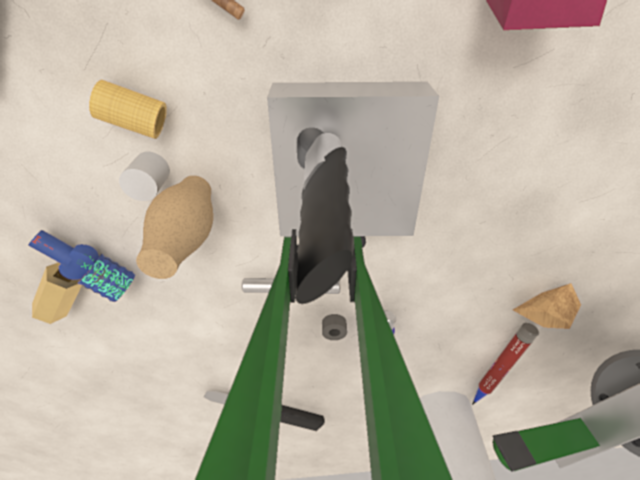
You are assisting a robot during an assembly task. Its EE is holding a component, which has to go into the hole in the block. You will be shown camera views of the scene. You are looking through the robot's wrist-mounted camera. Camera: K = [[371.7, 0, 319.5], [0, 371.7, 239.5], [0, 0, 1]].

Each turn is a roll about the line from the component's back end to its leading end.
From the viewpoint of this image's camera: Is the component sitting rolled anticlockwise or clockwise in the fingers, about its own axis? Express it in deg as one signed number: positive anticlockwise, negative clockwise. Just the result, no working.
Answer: -32
